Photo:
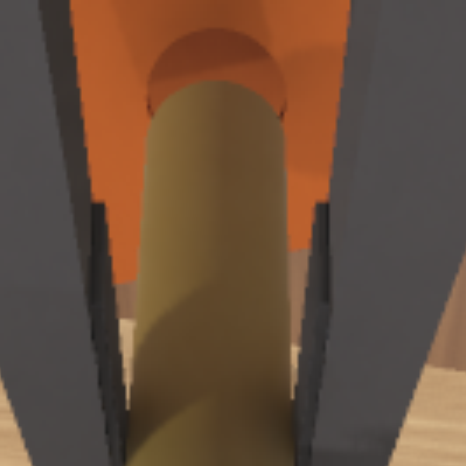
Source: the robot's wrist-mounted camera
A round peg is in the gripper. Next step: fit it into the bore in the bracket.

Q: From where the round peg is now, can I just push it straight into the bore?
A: Yes. It's lined up and straight, so push it straight in.

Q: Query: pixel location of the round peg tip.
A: (215, 149)

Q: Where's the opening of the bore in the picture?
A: (216, 99)

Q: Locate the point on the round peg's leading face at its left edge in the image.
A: (145, 147)

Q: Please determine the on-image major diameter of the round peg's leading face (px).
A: 140 px

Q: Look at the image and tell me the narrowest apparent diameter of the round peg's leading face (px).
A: 132 px

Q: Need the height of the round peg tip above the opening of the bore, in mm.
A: 10.0 mm

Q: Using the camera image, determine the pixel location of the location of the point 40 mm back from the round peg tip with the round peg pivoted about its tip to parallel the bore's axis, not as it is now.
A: (209, 386)

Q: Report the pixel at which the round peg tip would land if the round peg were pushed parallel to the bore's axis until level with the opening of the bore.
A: (217, 99)
